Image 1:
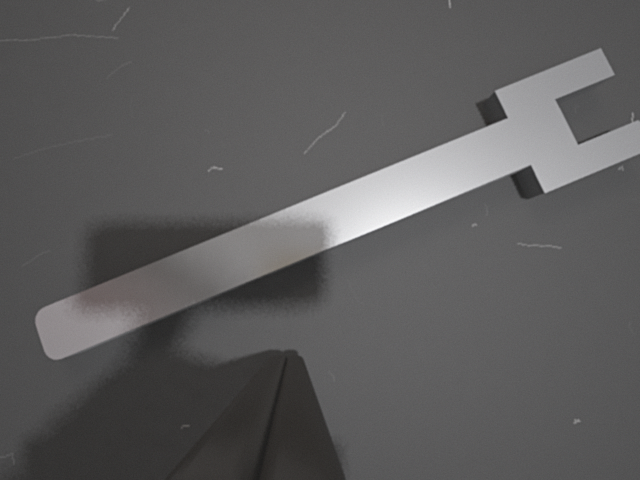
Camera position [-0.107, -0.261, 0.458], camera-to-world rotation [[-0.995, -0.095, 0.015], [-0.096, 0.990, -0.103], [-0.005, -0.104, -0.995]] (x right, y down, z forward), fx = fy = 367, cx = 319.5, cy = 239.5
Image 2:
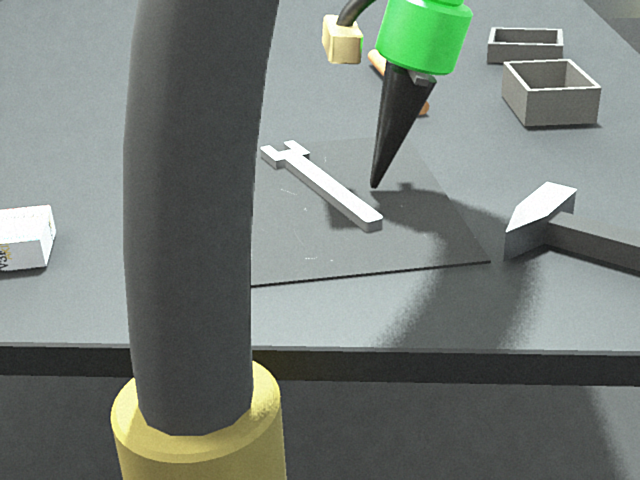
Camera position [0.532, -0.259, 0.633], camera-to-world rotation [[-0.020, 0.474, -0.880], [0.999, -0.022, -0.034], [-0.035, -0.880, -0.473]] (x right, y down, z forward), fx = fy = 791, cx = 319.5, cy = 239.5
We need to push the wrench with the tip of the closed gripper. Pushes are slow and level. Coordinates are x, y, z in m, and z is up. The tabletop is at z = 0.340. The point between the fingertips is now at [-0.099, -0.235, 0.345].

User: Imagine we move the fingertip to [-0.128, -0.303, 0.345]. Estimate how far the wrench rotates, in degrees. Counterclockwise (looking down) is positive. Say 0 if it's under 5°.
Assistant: 0
